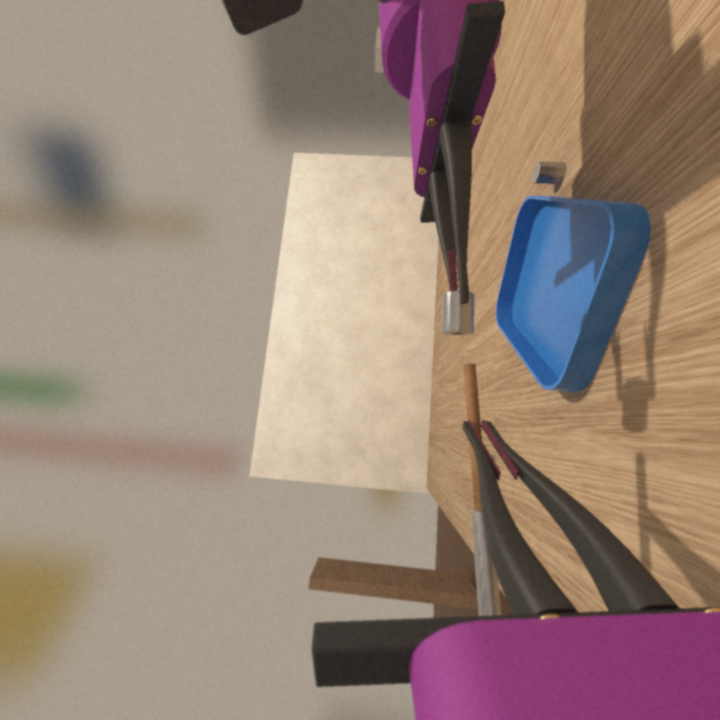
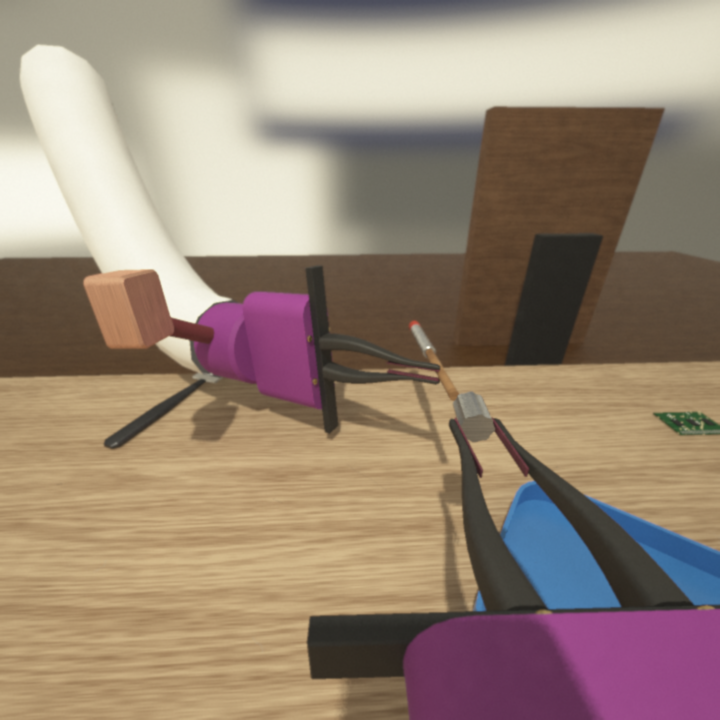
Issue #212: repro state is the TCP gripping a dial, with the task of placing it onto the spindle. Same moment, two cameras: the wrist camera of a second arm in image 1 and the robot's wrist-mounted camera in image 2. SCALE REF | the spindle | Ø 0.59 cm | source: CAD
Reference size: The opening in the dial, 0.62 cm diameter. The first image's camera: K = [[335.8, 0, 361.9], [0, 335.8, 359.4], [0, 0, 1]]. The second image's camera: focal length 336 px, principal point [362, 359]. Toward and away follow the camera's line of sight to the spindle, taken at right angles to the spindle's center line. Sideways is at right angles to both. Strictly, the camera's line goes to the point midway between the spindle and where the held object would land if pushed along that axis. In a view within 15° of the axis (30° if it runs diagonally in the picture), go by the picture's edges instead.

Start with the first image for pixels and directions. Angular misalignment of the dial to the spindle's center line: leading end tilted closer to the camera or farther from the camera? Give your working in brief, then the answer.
Leading end at [457, 333]
10 mm back along its center line: [457, 314]
If it were straight, that would be at [456, 314]
The difference has a component of 0.4 px closer to the camera
At about 0.54 px/mm, that's 0.4 / 0.54 = 0.7 mm
Its rear end leans asin(0.7 / 10) = 4° that way, so its leading end points farther from the camera
Answer: Farther
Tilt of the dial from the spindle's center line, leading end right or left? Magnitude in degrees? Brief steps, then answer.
Leading end at [457, 333]
10 mm back along its center line: [457, 314]
If it were straight, that would be at [456, 314]
The difference has a component of 1.9 px right
At about 2.04 px/mm, that's 1.9 / 2.04 = 0.9 mm
Its rear end leans asin(0.9 / 10) = 5° that way, so its leading end points left
Answer: 5 deg left
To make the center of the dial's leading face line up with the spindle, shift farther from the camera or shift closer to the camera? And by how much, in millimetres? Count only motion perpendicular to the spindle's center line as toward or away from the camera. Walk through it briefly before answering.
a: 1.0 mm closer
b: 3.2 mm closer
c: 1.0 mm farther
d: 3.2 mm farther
The first image: leading end at [457, 333], spindle at [469, 364]
The second image: leading end at [468, 404], spindle at [454, 396]
Let g be the gap along the axis, d the offset away from the first image's camera, and s the offset to the right in the first image
s ≈ -4.5 mm
In the first image it looks 16.0 mm out along the axis: 0.99 g - 0.13 d = 16.0
In the second image it looks 3.9 mm across the axis (right is positive): 0.69 d - 0.72 s = 3.9
Solving: g = 16.3 mm, d = 1.0 mm
Answer: a
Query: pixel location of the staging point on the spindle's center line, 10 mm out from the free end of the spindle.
[467, 344]
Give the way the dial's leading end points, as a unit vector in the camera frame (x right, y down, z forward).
[-0.03, 1.00, -0.06]
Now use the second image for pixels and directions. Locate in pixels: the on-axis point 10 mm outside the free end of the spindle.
[459, 405]
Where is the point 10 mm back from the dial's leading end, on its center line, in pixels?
[472, 416]
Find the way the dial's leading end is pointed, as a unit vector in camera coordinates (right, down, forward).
[0.08, -0.44, 0.90]
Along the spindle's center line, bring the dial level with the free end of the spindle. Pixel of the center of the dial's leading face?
[459, 389]
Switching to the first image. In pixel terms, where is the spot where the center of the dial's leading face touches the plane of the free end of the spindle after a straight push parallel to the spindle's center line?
[460, 365]
